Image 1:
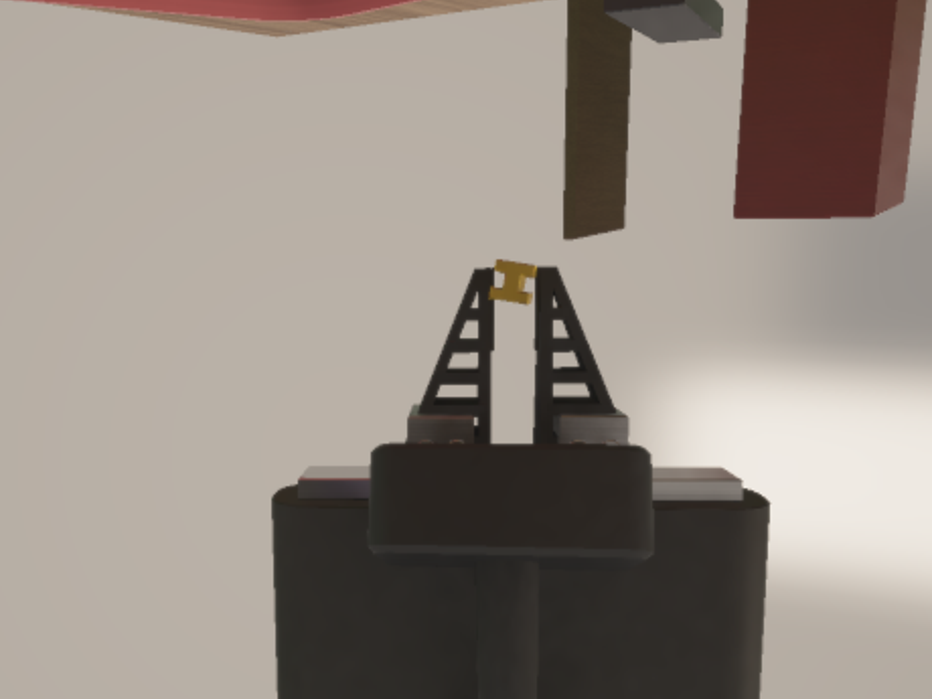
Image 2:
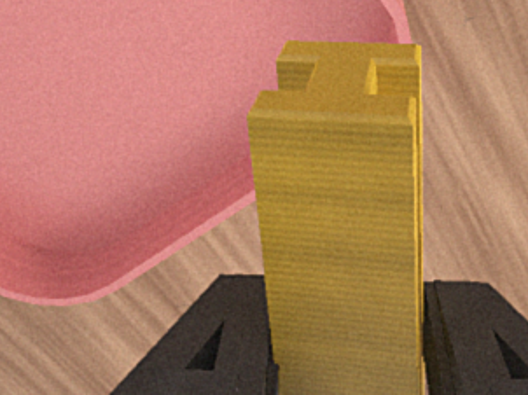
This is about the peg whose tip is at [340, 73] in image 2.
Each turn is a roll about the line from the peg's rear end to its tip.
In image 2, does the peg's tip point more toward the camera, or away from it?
toward
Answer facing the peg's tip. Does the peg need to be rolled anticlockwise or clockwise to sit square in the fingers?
anticlockwise
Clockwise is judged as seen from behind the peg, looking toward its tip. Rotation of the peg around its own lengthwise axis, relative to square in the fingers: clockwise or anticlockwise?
anticlockwise
